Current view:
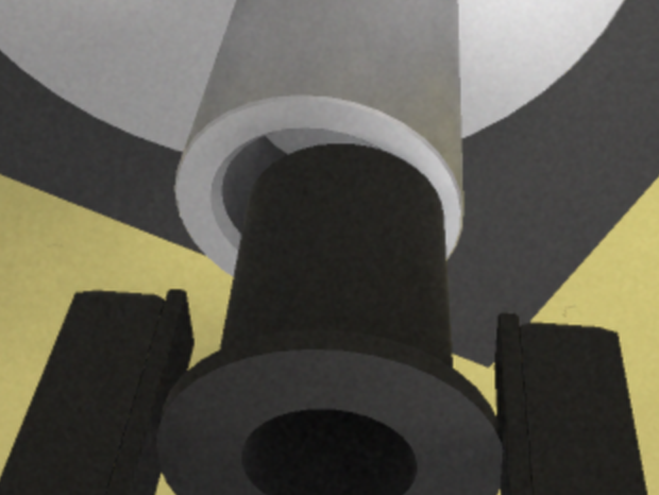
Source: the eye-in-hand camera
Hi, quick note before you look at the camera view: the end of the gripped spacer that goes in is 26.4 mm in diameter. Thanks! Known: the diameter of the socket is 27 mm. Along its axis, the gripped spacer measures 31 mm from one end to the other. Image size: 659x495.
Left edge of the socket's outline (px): (219, 194)

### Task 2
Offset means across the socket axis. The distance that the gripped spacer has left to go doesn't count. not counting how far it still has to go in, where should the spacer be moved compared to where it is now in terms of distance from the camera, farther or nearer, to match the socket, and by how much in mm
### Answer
farther, 1.8 mm

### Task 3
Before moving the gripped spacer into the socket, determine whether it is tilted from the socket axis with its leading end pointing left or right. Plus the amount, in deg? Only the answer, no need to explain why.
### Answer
Left, 3°

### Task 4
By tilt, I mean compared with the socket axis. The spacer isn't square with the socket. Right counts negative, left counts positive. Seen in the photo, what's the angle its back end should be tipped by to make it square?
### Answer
3°
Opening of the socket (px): (316, 210)
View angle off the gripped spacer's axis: 49°
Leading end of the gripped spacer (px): (344, 217)
